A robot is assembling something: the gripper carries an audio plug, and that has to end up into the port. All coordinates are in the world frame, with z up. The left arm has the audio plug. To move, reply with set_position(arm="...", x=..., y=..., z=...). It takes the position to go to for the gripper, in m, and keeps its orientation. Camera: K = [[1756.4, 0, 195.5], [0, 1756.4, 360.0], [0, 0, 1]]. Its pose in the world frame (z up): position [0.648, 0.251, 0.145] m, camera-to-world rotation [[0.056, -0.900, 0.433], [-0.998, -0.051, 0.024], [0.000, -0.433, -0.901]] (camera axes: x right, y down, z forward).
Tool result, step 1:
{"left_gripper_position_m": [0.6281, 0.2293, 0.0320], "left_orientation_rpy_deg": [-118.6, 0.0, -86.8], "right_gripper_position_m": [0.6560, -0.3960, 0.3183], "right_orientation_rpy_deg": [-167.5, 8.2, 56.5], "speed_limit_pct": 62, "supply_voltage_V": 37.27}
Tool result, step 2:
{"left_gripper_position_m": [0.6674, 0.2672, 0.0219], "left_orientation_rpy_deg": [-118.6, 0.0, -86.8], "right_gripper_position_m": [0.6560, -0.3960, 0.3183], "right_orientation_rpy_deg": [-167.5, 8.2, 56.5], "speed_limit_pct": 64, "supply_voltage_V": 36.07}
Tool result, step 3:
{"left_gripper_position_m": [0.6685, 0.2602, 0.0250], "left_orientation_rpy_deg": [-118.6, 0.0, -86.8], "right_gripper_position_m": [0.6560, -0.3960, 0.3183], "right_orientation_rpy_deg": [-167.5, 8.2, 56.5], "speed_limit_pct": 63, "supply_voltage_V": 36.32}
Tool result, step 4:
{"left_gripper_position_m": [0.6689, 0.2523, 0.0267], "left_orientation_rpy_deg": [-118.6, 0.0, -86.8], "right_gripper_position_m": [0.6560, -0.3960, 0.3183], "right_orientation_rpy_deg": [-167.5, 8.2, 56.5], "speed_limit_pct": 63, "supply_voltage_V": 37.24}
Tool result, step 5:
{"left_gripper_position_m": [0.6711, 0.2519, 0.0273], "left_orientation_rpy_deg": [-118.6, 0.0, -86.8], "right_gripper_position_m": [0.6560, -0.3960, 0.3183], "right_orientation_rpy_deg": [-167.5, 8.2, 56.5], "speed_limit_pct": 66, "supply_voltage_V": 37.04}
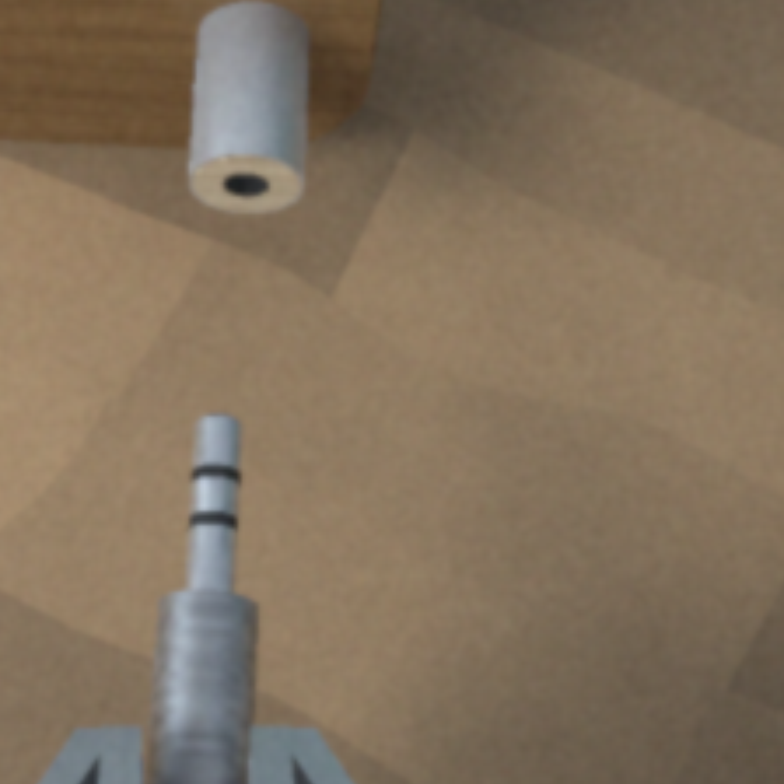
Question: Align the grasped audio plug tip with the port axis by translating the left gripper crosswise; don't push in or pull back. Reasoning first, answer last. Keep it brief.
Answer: Now at [0.6711, 0.2519, 0.0273]
Move by [0.0000, -0.0011, -0.0085]
x: 0.6711 + 0.0000 = 0.6711
y: 0.2519 - 0.0011 = 0.2508
z: 0.0273 - 0.0085 = 0.0188
=> set_position(arm="left", x=0.6711, y=0.2508, z=0.0188)
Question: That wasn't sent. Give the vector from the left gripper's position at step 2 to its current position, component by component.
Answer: [0.0037, -0.0153, 0.0054]
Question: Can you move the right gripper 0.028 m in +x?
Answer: set_position(arm="right", x=0.6840, y=-0.3960, z=0.3183)
